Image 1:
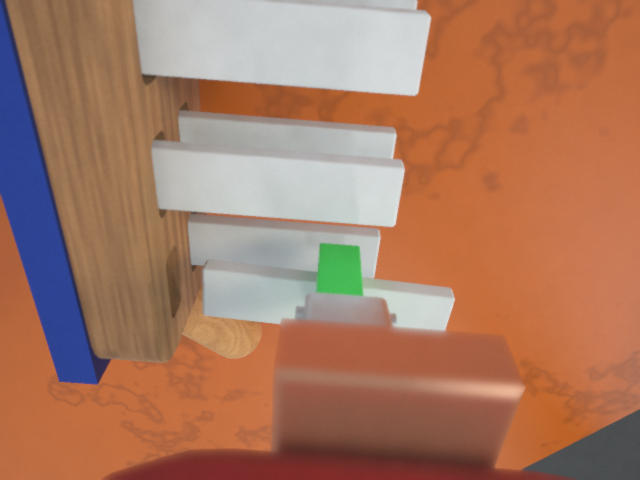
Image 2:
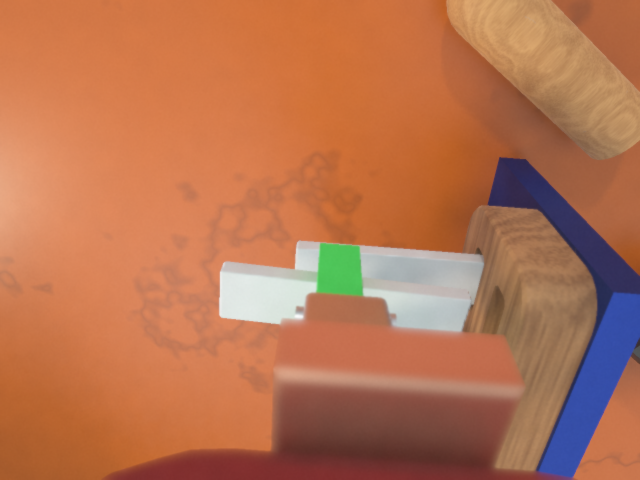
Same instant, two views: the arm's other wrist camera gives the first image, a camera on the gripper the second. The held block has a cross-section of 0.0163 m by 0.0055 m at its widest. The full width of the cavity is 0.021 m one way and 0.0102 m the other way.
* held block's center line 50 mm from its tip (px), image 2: (290, 297)
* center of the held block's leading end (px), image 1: (204, 287)
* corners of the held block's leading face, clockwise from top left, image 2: (468, 291), (472, 301), (458, 342), (455, 332)
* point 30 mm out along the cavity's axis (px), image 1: (280, 290)
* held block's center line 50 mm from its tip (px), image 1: (379, 307)
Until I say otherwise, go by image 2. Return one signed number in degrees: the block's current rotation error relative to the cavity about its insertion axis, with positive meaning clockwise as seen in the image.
2
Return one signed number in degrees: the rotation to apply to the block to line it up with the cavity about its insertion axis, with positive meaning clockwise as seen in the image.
-2
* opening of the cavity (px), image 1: (174, 282)
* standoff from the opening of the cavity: 9 mm
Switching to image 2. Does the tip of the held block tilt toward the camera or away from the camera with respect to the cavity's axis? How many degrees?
away, 2 degrees
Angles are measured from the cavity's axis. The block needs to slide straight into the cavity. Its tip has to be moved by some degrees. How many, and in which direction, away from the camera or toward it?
2 degrees, toward the camera.
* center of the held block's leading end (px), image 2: (463, 317)
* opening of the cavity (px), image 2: (492, 321)
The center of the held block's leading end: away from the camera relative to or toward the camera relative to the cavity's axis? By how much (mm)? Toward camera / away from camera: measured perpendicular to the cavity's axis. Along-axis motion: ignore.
toward, 1 mm
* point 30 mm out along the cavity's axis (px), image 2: (388, 313)
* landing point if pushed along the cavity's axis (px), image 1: (174, 285)
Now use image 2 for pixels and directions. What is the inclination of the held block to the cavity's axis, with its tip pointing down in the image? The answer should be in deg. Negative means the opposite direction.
2
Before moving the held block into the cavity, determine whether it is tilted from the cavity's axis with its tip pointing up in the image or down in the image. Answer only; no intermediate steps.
down
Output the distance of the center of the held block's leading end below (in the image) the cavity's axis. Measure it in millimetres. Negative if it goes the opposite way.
-1
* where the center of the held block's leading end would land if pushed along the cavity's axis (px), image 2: (493, 319)
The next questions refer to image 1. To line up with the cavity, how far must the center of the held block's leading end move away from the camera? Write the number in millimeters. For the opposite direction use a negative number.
0
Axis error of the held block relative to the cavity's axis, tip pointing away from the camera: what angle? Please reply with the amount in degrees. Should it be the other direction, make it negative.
-2
